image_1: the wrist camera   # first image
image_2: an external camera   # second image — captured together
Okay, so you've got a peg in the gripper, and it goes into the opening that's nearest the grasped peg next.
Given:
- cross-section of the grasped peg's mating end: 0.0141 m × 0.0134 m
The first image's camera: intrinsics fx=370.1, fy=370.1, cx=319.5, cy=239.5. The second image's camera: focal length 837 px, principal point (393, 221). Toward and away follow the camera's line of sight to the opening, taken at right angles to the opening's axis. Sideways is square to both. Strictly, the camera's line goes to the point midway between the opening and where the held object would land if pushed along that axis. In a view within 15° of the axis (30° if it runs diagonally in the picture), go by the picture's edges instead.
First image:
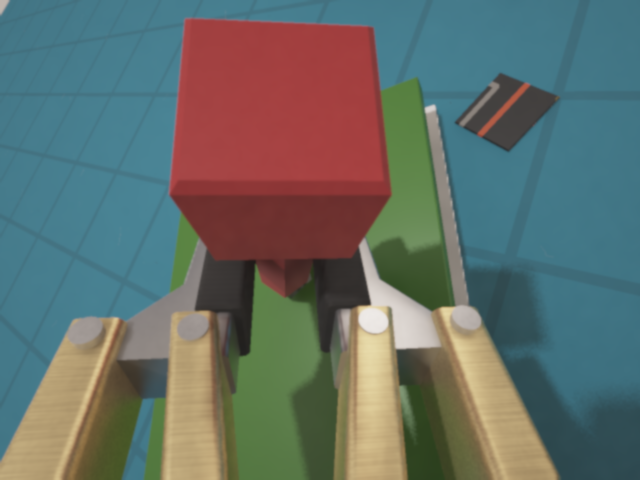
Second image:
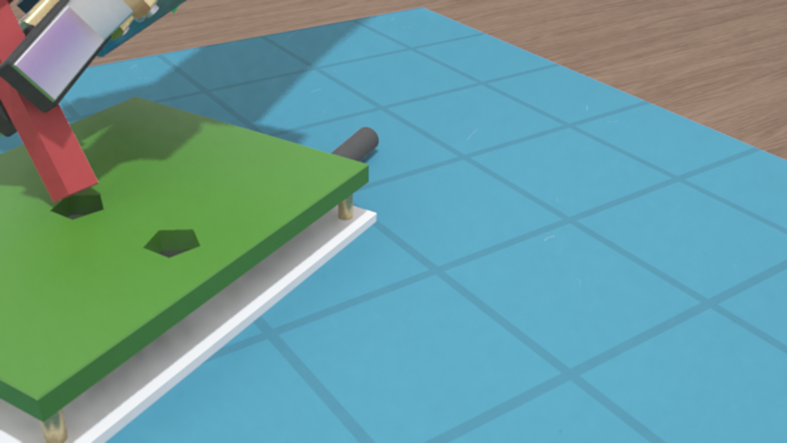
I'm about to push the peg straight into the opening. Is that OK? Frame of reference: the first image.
Not yet. Tilt the peg's rear end 11.4° down in the image and 31.3° farther from the camera, pivoting on its leading end. Move the peg 0.7 mm up in the image and 0.7 mm farther from the camera. Then push it straight in.
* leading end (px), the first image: (284, 274)
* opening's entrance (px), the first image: (291, 274)
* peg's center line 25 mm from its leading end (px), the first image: (284, 252)
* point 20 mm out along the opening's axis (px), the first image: (252, 257)
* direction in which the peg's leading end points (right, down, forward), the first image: [-0.09, 0.30, 0.95]
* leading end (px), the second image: (78, 191)
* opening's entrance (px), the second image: (78, 205)
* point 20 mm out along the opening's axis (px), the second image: (66, 142)
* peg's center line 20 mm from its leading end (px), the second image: (46, 127)
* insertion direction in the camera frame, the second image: [-0.03, 0.86, 0.51]
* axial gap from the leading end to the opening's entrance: 4.1 mm
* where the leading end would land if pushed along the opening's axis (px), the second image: (80, 204)
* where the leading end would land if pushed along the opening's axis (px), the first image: (291, 277)
